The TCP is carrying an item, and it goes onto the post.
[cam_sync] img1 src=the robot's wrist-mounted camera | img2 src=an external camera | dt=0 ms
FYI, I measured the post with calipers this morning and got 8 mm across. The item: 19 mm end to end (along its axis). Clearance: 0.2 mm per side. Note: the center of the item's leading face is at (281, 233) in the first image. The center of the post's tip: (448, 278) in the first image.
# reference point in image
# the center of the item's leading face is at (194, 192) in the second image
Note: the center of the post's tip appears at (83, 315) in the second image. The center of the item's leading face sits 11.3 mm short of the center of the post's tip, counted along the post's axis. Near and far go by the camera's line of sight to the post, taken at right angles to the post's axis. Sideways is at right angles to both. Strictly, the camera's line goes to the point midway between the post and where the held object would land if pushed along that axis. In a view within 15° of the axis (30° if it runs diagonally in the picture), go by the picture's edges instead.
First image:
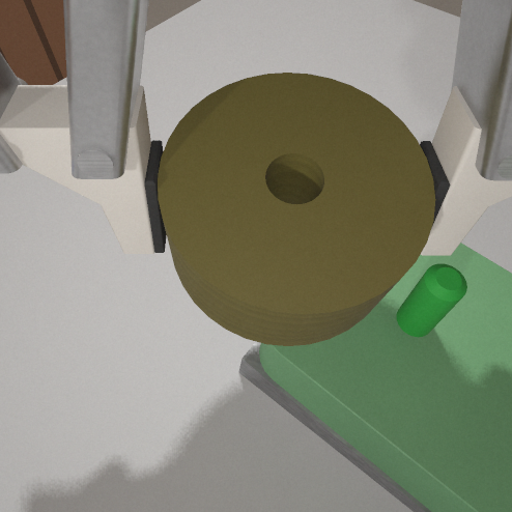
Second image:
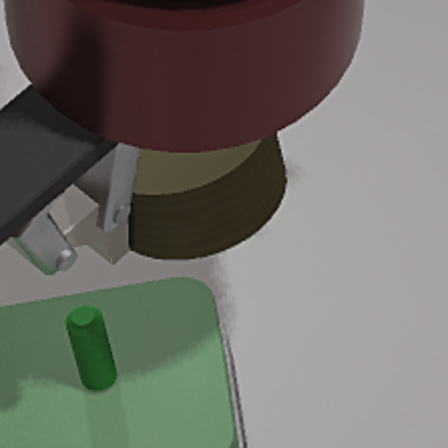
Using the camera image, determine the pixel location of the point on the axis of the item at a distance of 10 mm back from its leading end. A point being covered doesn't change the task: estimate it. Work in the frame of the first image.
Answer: (287, 207)
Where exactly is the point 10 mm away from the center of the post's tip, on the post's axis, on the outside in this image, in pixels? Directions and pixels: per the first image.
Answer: (469, 253)
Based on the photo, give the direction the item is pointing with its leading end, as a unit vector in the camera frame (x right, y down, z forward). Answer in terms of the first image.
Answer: [0.01, 0.46, 0.89]
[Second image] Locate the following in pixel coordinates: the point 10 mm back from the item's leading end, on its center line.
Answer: (184, 158)
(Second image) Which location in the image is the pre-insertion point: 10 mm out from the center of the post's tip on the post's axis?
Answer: (75, 286)
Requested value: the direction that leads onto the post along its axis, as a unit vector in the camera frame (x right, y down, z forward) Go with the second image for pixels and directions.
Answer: [0.13, 0.58, 0.81]
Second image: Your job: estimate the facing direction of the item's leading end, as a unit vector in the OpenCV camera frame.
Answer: [0.21, 0.63, 0.74]
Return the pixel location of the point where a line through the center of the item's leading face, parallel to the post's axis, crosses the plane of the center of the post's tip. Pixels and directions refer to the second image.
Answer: (201, 227)
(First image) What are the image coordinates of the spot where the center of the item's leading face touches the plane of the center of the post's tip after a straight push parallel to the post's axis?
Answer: (276, 262)
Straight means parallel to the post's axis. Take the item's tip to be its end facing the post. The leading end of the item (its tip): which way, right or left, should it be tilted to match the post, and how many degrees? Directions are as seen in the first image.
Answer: Right, 3°
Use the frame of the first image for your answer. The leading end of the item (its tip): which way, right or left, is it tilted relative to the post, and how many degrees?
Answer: Left, 3°
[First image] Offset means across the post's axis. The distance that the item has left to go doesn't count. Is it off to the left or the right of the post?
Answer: left
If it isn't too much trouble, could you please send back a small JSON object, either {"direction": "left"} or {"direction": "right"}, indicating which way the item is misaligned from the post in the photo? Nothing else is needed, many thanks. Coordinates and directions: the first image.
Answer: {"direction": "left"}
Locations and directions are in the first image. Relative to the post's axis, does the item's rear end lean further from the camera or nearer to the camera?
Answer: nearer
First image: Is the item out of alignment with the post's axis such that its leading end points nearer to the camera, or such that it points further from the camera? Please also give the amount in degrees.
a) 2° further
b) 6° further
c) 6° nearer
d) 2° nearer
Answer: b
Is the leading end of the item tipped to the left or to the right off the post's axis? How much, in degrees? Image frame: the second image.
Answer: 4° right
